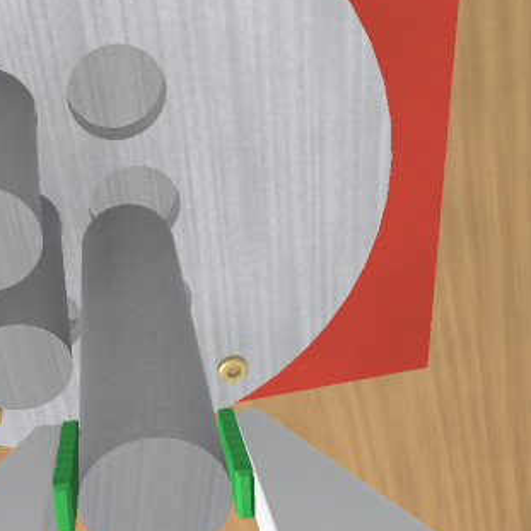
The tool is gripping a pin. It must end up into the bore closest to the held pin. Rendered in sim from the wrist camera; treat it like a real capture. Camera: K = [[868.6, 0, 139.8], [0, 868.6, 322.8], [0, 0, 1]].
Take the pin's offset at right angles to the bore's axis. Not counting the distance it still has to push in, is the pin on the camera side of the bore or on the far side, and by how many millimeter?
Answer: On the far side, 0.8 mm.
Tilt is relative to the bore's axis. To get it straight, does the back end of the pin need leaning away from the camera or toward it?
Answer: Away from the camera
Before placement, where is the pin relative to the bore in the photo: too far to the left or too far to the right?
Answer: It's too far to the left.
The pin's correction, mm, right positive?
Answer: 2.3 mm
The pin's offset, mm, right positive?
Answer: -2.3 mm
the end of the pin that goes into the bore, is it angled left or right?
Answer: right
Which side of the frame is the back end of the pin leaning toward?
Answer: Left
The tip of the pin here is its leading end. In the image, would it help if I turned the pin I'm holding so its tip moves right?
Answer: No
